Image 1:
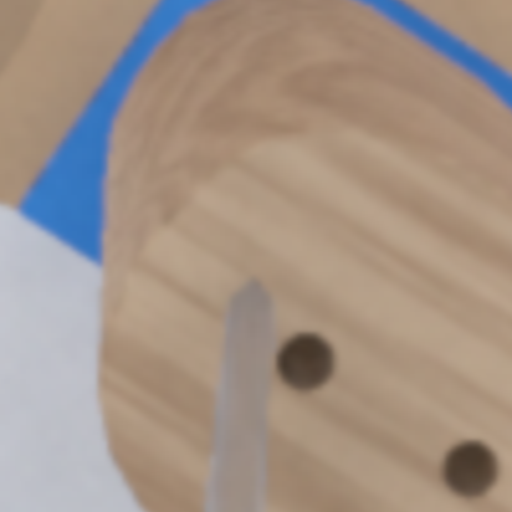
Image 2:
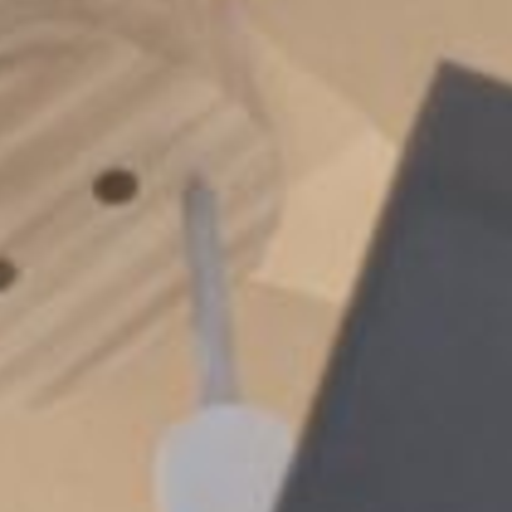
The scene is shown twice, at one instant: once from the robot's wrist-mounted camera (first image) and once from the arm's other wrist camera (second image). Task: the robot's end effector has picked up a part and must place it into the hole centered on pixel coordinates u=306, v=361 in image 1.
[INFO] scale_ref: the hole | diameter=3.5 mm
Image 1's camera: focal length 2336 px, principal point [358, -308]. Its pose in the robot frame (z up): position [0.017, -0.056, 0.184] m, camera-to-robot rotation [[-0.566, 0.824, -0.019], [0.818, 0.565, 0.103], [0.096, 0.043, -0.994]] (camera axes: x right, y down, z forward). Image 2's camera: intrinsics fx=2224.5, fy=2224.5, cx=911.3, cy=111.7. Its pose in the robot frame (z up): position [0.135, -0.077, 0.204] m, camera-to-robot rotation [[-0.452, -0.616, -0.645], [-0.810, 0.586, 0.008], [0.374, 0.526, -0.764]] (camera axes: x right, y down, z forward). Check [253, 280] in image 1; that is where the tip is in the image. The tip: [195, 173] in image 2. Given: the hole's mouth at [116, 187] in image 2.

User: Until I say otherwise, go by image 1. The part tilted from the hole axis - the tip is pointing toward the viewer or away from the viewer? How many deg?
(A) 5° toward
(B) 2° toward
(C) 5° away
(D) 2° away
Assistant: A
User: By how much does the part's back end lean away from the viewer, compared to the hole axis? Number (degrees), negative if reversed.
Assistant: 5
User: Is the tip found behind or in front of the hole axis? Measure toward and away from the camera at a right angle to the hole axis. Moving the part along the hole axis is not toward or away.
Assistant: in front
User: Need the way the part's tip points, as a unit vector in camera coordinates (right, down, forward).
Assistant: [-0.01, -0.14, 0.99]
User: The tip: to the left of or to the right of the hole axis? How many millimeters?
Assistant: left, 2 mm
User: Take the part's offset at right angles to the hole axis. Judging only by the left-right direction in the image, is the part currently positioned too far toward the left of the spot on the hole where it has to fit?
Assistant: Yes
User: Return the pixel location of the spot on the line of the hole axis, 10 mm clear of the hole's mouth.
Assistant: [319, 423]
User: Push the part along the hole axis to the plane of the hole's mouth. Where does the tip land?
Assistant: [252, 275]
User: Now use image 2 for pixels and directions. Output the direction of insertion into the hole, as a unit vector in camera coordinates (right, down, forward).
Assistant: [-0.37, -0.53, 0.76]
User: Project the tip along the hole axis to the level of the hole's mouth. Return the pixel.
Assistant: [193, 165]
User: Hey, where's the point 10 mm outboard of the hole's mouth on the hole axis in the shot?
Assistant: [129, 261]
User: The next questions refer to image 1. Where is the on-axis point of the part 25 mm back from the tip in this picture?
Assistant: [235, 491]
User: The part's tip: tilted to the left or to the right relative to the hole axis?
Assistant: right
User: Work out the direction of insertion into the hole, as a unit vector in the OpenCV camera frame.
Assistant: [-0.10, -0.04, 0.99]
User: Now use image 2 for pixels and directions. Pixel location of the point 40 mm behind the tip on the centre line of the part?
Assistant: [227, 462]
